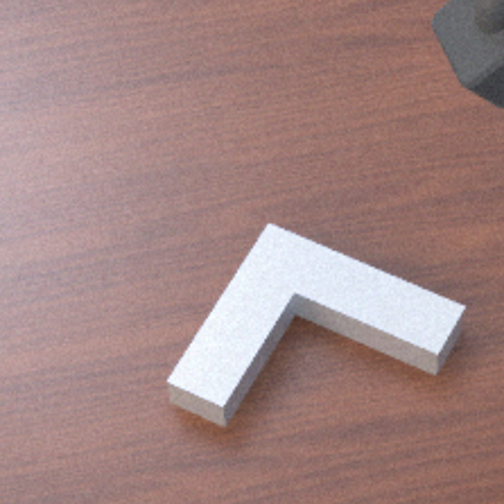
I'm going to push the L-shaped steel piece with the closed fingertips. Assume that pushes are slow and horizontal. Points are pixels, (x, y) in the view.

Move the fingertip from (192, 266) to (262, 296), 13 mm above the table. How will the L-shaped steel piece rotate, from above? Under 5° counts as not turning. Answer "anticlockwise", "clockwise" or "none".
none
